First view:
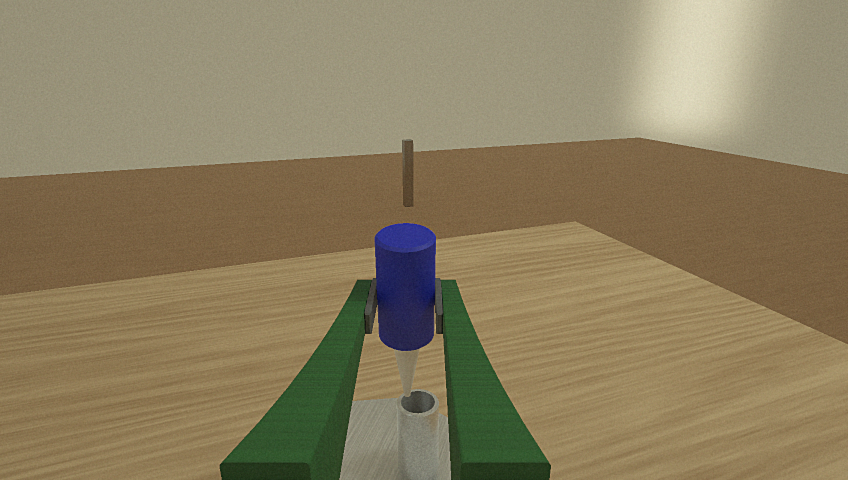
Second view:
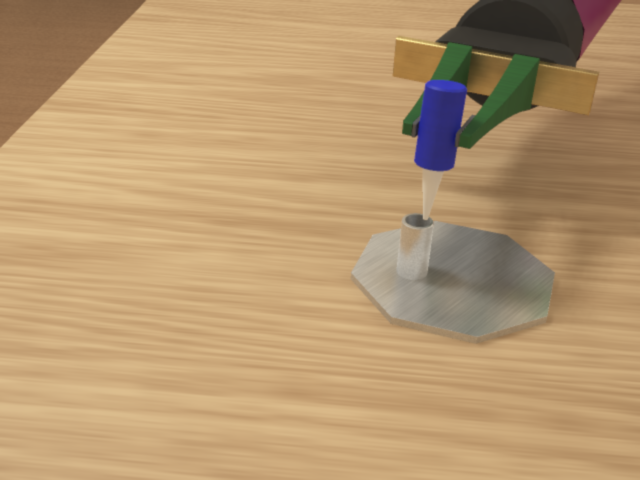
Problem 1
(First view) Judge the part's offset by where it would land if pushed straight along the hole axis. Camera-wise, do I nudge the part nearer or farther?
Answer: nearer
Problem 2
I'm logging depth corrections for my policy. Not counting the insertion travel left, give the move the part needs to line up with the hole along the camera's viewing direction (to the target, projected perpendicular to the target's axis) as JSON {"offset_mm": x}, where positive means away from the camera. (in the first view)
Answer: {"offset_mm": -1.0}
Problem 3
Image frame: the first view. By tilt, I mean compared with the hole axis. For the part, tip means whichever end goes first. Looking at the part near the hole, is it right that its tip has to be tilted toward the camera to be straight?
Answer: Yes
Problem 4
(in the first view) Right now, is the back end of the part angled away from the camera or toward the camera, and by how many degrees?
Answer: Toward the camera, 7 degrees
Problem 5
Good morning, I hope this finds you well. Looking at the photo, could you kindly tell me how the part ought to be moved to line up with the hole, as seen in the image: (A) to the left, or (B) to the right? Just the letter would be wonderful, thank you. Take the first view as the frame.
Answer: B
